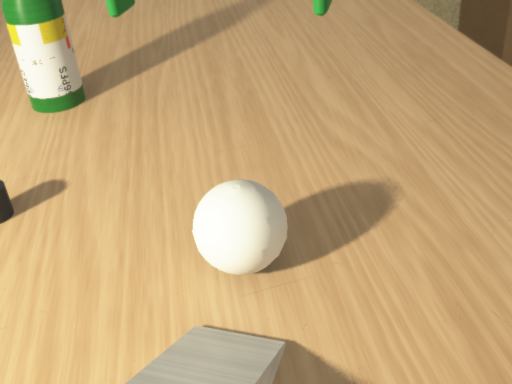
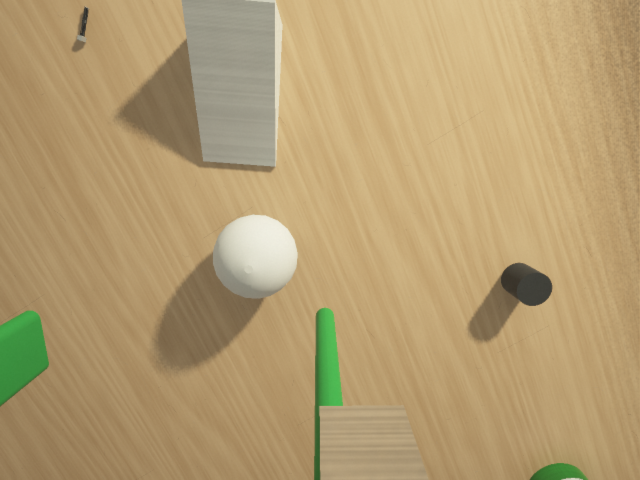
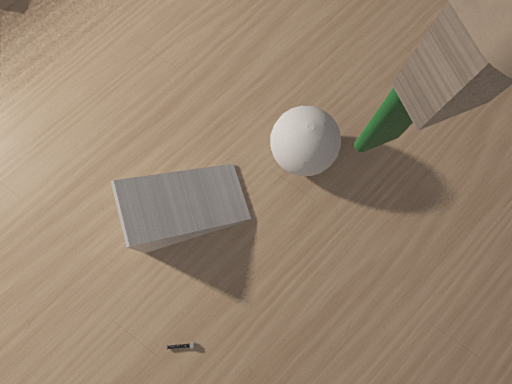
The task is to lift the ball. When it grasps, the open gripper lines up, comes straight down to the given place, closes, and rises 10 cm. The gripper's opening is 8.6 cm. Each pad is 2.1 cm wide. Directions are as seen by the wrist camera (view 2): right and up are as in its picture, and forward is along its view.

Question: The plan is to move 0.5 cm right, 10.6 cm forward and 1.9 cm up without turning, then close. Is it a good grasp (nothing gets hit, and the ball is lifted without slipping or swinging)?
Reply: No.

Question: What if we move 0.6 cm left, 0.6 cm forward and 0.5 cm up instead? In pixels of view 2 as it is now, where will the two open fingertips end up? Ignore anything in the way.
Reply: (41, 320) and (298, 317)

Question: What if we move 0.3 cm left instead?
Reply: (38, 338) and (306, 336)

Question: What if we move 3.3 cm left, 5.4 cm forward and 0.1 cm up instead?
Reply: (60, 305) and (246, 303)

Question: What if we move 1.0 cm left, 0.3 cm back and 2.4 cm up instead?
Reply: (9, 265) and (283, 263)

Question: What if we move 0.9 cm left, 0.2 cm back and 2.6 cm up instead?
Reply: (16, 258) and (288, 256)

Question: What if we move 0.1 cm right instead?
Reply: (52, 338) and (320, 336)

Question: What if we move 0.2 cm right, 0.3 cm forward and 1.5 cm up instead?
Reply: (58, 289) and (320, 287)
